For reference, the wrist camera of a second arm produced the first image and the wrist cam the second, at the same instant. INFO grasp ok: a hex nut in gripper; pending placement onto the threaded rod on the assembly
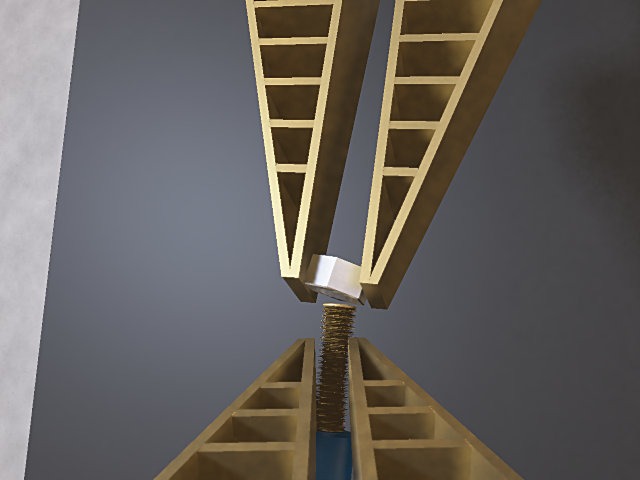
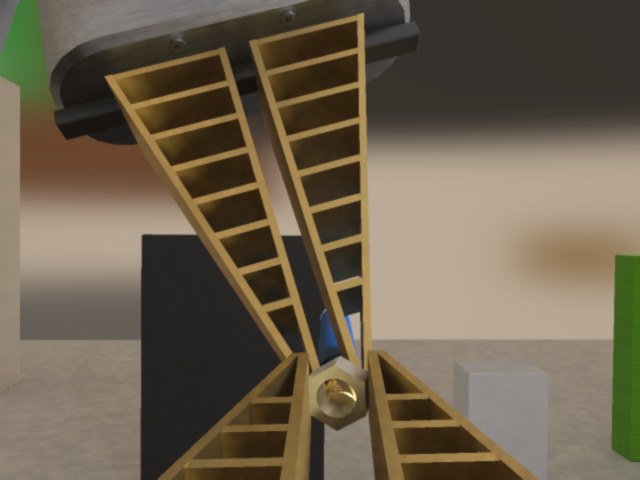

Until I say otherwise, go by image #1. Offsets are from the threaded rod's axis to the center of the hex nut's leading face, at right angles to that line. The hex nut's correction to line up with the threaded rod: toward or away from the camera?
Away

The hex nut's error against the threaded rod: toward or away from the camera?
Toward

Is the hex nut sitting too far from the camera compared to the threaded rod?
No

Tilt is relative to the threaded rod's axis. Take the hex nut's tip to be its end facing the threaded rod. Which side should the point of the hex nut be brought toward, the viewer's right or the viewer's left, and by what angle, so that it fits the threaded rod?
The viewer's right, 13°

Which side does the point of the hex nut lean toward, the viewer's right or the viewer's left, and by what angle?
The viewer's left, 13°

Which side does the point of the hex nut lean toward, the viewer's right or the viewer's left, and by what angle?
The viewer's left, 13°

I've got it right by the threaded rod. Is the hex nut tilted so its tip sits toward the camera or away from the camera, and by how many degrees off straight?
Tip toward the camera, 2°

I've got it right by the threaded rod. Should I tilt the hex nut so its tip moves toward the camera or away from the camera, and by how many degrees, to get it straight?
Tip away from the camera, 2°

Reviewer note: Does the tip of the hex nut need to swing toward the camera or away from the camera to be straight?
The tip needs to swing 2° away from the camera.

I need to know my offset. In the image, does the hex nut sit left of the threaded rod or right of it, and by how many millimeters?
Left of it, 1.6 mm

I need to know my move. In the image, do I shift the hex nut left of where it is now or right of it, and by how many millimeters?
Right of it, 1.6 mm

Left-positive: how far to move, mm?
-1.6 mm
